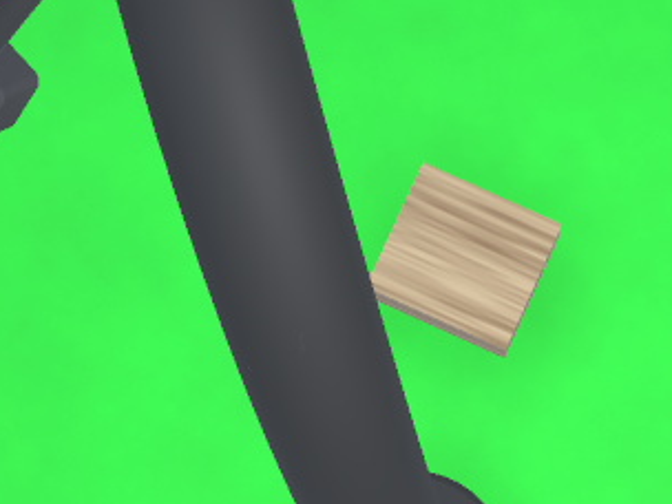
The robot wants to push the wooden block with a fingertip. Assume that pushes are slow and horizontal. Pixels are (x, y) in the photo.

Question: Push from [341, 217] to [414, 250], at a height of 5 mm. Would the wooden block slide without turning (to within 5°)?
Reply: Yes
